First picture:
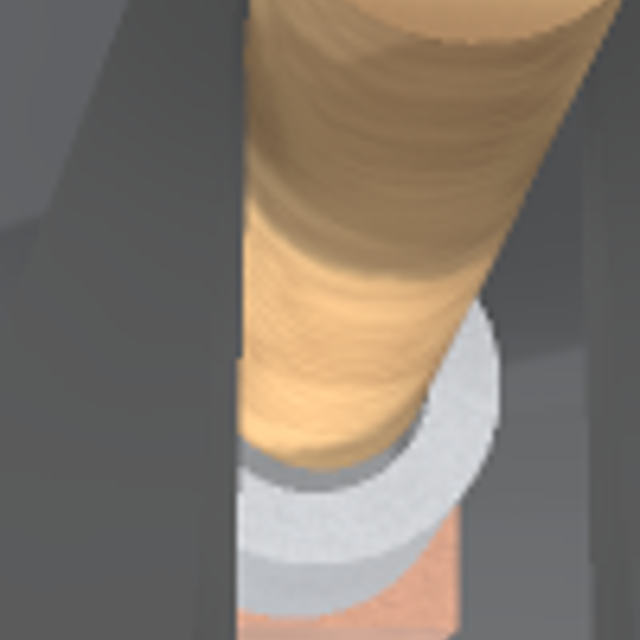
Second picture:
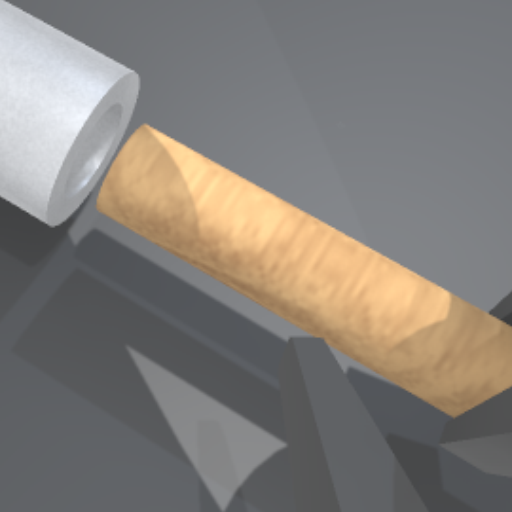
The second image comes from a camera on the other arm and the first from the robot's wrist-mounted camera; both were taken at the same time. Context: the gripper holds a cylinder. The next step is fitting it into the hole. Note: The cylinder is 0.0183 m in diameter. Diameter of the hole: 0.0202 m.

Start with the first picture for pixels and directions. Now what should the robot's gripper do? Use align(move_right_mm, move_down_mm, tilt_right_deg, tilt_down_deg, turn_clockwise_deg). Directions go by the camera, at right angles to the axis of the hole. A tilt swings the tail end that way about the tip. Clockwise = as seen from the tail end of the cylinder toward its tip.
align(-0.1, -0.1, 0, 0, 0)
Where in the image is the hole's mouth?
(314, 379)
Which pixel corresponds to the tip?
(320, 364)
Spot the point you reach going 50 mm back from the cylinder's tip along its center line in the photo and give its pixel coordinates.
(370, 191)
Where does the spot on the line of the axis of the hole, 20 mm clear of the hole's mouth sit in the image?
(330, 323)
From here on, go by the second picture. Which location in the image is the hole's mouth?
(93, 151)
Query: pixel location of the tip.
(122, 168)
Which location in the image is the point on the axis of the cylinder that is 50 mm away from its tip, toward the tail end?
(360, 303)
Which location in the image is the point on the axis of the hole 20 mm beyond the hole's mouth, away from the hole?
(184, 203)
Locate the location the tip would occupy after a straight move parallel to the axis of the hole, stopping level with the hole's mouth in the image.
(93, 151)
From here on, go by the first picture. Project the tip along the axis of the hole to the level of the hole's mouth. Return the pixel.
(315, 381)
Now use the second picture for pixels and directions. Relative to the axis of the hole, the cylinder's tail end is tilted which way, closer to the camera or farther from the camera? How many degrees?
0°
